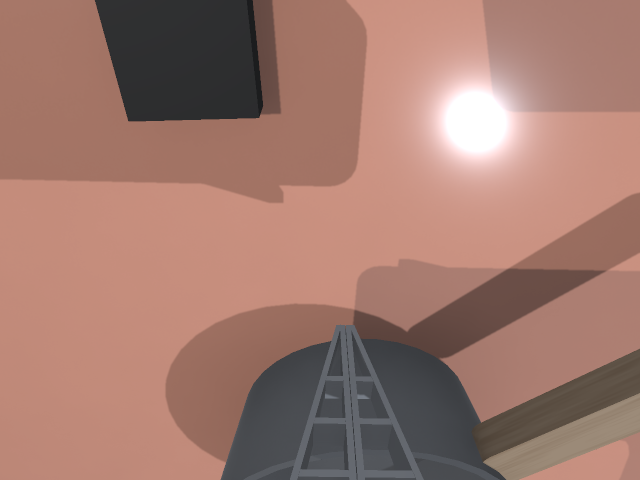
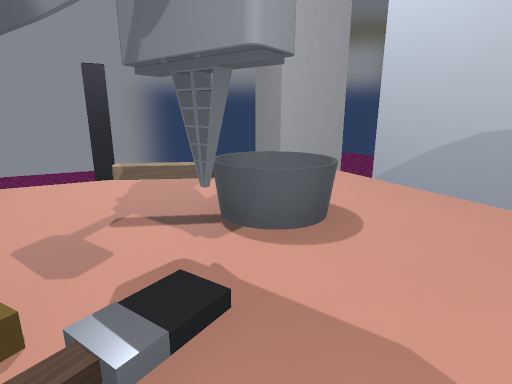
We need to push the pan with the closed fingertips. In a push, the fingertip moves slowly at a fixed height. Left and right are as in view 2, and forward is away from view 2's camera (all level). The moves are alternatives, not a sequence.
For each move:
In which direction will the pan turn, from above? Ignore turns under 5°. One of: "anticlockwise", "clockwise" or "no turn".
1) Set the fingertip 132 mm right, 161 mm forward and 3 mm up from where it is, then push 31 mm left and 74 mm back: clockwise
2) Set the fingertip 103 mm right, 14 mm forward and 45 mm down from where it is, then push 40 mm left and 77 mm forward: no turn
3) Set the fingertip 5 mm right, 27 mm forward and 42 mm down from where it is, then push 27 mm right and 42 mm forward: no turn
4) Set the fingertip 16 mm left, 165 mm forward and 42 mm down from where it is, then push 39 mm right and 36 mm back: no turn
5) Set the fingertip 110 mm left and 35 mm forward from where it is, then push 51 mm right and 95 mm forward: clockwise
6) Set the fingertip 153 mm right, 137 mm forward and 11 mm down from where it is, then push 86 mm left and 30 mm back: no turn
